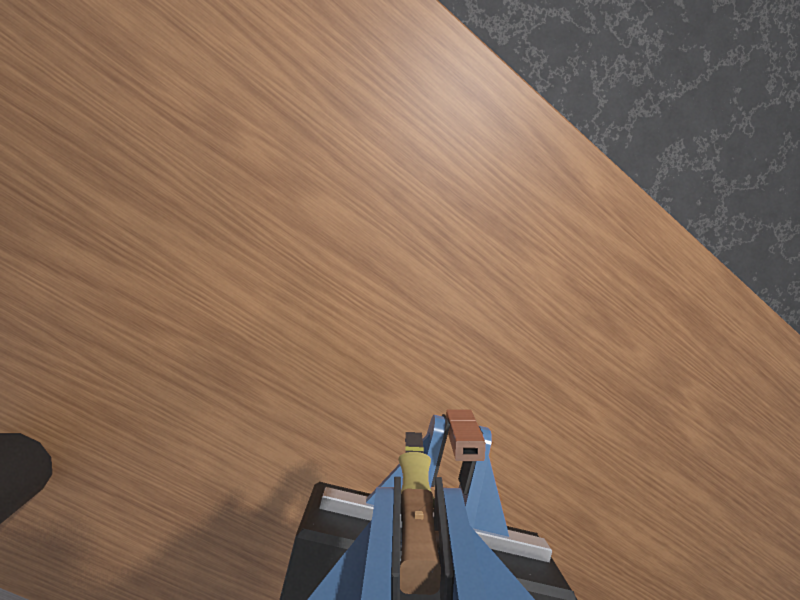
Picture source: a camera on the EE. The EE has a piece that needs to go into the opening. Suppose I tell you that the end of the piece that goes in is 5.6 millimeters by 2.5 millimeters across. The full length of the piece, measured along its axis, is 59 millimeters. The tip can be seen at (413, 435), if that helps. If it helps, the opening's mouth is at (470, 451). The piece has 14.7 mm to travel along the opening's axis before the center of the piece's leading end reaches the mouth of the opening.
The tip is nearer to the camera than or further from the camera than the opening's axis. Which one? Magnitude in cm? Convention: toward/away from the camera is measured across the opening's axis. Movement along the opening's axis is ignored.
2.00 cm nearer

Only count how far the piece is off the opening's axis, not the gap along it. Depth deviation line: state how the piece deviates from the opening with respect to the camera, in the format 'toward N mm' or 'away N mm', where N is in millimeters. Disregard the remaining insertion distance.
toward 20.0 mm

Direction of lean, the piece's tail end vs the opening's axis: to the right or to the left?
Left

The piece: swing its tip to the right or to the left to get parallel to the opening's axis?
Left

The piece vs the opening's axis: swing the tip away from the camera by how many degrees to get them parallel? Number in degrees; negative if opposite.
-1.4

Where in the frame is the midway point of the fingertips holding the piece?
(417, 498)

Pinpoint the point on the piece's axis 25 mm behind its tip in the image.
(415, 478)

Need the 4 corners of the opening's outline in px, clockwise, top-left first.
(463, 447), (478, 447), (477, 454), (462, 454)

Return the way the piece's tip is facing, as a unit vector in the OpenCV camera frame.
[0.01, -0.17, 0.99]

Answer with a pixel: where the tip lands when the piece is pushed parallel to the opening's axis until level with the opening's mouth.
(411, 415)
